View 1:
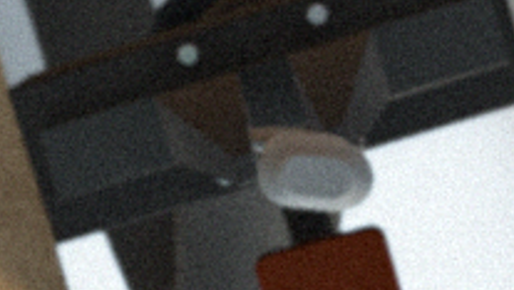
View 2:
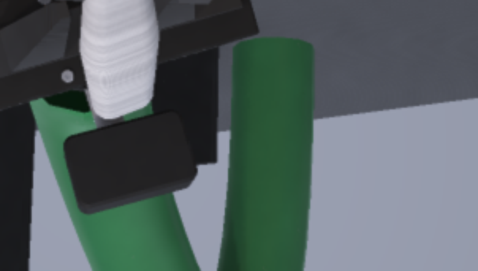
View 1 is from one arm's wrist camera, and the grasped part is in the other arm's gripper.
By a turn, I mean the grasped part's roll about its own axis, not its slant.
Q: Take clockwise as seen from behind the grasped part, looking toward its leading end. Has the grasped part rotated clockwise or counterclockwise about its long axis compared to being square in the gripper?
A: Counterclockwise
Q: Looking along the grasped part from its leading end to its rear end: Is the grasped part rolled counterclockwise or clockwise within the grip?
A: Clockwise
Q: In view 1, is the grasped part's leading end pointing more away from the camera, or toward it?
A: Toward
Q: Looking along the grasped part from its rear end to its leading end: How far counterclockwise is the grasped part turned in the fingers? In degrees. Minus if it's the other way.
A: 23
